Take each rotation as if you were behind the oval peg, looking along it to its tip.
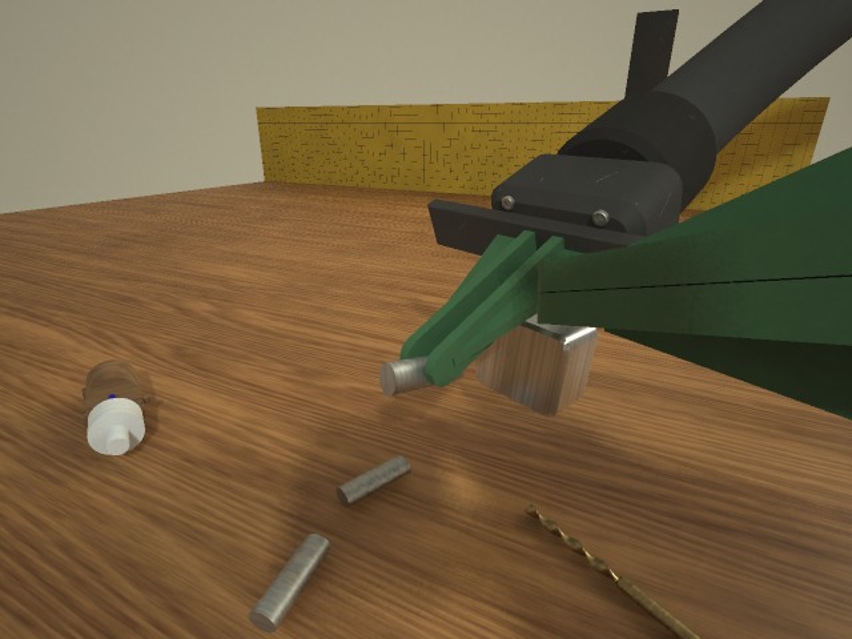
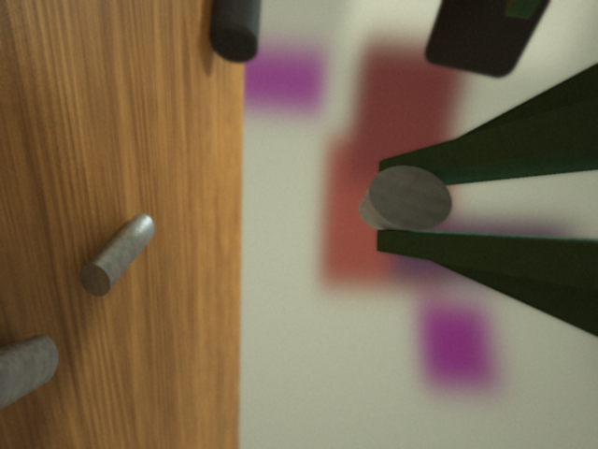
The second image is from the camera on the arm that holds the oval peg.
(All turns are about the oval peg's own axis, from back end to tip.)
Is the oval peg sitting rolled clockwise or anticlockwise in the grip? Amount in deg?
Clockwise, 19°
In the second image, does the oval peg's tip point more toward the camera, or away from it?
Away
